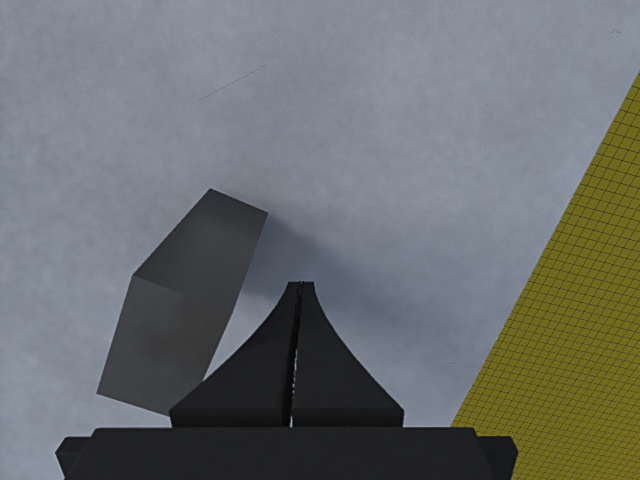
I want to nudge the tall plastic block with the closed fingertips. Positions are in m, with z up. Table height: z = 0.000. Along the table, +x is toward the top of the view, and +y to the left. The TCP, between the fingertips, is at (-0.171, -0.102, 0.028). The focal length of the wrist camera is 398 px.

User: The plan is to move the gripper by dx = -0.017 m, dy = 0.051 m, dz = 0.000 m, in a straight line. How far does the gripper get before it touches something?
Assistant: About 0.006 m

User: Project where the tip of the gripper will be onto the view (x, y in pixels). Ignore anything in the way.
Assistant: (202, 323)

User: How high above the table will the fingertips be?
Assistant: 0.028 m

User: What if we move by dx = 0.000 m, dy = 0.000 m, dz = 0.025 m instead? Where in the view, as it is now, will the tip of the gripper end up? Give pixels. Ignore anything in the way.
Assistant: (299, 324)

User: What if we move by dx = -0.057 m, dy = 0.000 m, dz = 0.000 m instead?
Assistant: (303, 384)

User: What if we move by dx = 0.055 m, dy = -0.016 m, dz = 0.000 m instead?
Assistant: (335, 185)
